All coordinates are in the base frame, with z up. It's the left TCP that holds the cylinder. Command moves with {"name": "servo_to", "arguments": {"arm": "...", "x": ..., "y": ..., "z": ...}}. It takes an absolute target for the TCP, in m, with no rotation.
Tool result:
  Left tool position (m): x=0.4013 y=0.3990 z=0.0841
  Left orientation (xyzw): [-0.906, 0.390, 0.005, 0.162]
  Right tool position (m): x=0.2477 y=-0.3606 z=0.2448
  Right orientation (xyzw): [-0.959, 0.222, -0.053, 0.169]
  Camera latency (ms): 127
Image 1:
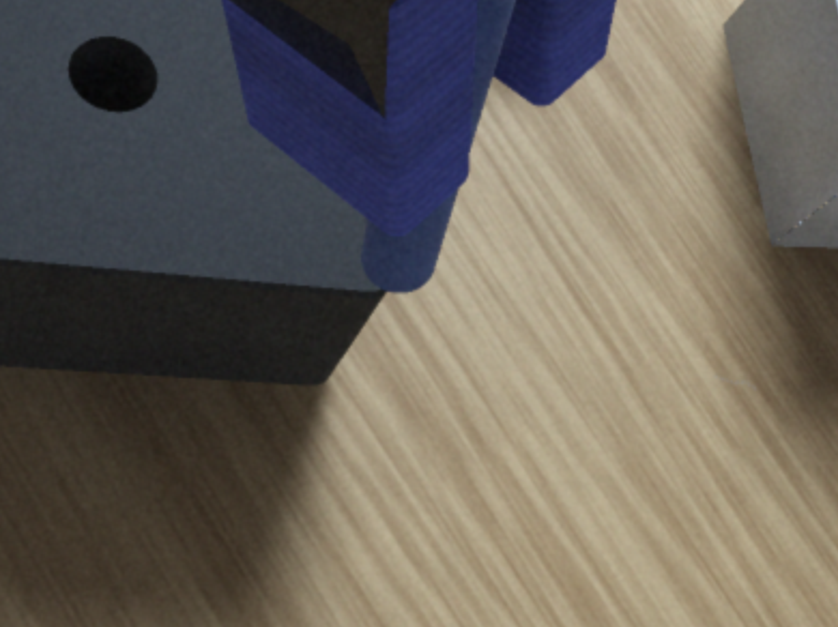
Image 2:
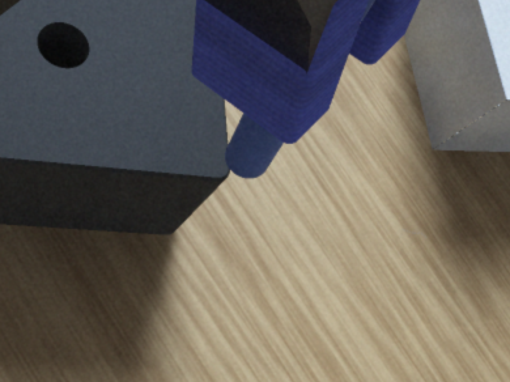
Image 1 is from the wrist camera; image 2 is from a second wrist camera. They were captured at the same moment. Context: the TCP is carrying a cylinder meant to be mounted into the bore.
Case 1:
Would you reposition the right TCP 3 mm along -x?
{"name": "servo_to", "arguments": {"arm": "right", "x": 0.2447, "y": -0.3606, "z": 0.2448}}
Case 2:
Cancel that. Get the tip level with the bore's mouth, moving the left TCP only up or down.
{"name": "servo_to", "arguments": {"arm": "left", "x": 0.4013, "y": 0.3990, "z": 0.0678}}
